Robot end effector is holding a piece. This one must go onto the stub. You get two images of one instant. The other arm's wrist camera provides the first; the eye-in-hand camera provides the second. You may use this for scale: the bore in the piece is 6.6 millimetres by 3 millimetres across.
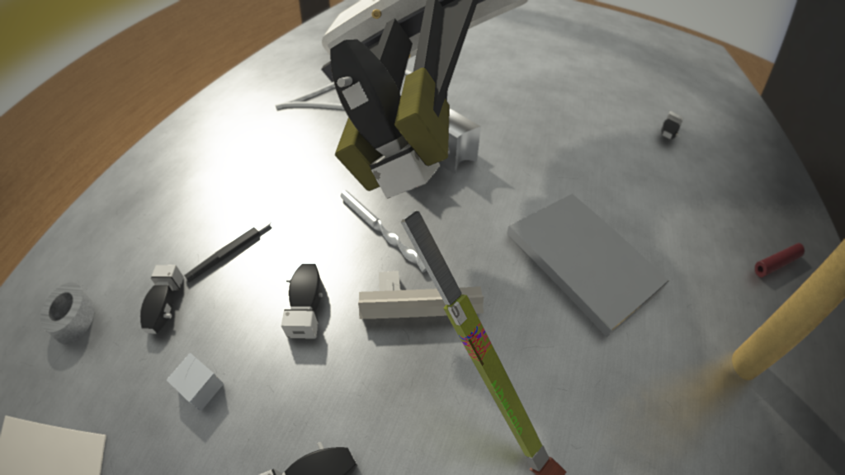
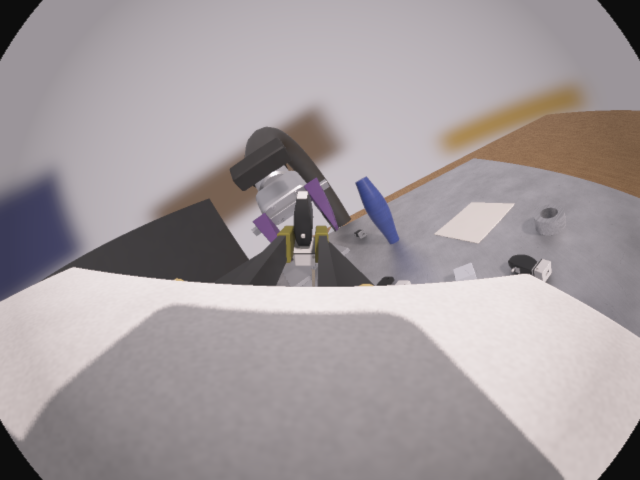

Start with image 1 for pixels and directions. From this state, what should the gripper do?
Twist the piece 31 deg clockwise, as seen from its back end. Shift the piece 6.0 mm to the left and 2.2 mm away from the viewer. Then slide it straight on.
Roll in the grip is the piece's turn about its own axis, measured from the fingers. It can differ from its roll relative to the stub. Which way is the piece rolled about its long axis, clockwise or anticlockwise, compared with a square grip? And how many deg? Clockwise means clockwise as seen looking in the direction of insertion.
0 deg
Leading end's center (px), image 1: [414, 181]
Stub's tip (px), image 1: [409, 215]
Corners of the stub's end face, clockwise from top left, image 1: [402, 219], [413, 211], [415, 210], [404, 219]
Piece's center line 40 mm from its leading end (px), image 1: [352, 59]
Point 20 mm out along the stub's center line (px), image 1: [378, 156]
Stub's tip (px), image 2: [315, 266]
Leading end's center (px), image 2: [305, 257]
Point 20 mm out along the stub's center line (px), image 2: [315, 242]
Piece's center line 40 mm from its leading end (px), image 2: [302, 203]
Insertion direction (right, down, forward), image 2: [0.00, 0.81, 0.59]
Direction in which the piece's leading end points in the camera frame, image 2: [0.01, 0.80, 0.60]
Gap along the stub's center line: 8.7 mm
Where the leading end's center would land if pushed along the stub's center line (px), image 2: [306, 266]
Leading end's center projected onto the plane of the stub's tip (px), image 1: [427, 207]
